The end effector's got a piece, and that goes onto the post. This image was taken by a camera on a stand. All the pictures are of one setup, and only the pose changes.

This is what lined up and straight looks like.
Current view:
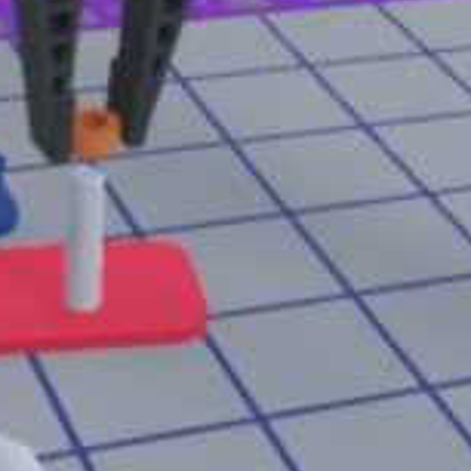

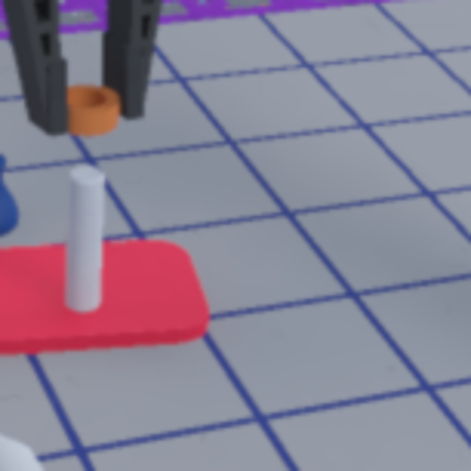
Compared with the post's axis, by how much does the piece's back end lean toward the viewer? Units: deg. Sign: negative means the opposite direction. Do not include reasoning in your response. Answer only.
0

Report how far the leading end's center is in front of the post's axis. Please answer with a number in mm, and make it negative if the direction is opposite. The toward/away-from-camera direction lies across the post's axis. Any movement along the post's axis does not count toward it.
-0.2

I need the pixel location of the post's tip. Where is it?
[86, 173]

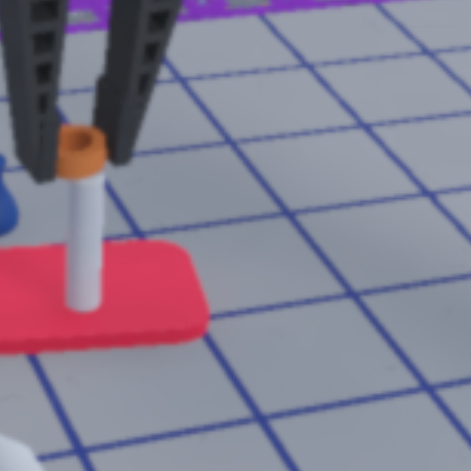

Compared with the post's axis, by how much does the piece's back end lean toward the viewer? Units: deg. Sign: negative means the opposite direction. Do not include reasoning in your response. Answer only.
4

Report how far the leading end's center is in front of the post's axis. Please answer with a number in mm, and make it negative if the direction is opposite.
5.5

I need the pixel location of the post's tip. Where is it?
[86, 173]

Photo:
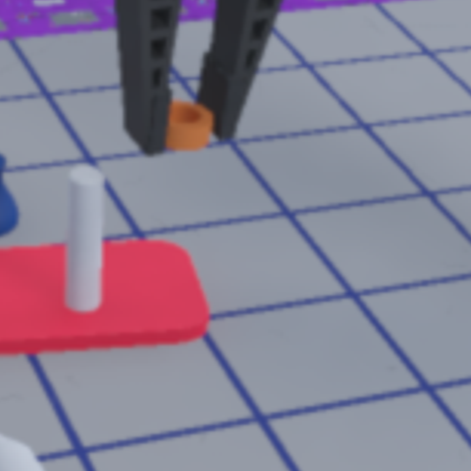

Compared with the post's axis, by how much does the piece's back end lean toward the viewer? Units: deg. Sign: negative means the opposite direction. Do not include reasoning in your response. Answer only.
0

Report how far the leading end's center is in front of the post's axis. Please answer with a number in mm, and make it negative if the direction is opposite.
-14.2

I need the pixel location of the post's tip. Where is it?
[86, 173]

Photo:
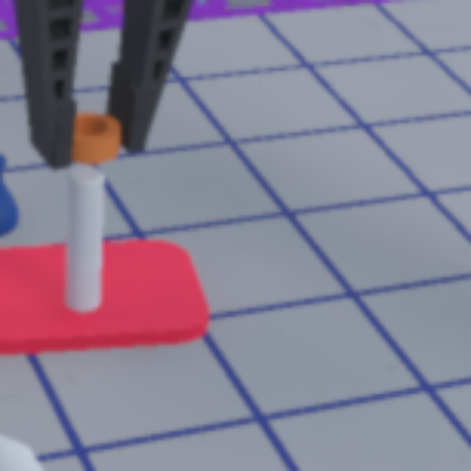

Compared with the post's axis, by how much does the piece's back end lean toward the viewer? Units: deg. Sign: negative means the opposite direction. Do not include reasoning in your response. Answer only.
0

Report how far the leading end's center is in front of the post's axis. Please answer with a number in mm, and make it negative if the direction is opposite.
0.1

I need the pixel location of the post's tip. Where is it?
[86, 173]

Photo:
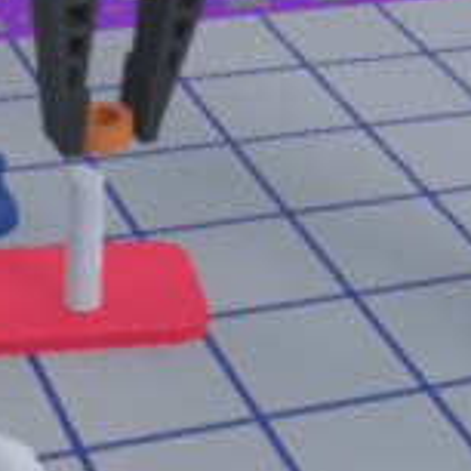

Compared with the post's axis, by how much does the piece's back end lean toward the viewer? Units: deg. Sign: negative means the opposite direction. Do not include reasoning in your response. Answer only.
2

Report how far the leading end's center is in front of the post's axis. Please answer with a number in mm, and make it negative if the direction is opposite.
-0.1

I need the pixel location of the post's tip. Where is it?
[86, 173]

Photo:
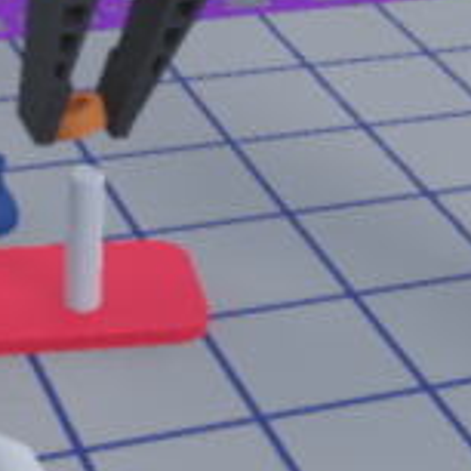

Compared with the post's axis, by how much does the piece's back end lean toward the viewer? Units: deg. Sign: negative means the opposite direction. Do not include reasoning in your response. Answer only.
-6

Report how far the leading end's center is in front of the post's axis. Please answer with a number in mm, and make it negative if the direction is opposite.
-5.2

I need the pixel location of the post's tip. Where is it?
[86, 173]

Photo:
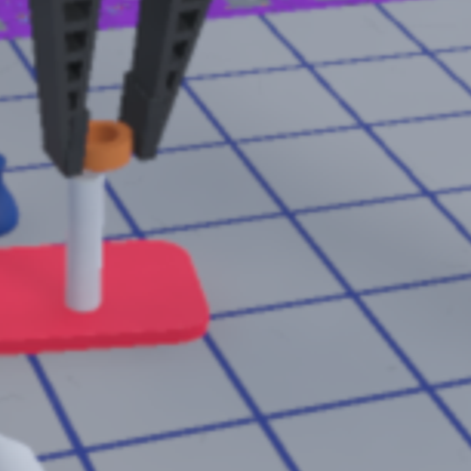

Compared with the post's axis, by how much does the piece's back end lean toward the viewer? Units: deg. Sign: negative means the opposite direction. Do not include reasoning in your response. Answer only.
1

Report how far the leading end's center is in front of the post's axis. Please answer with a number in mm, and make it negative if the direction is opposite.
-2.6

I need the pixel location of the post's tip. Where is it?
[86, 173]
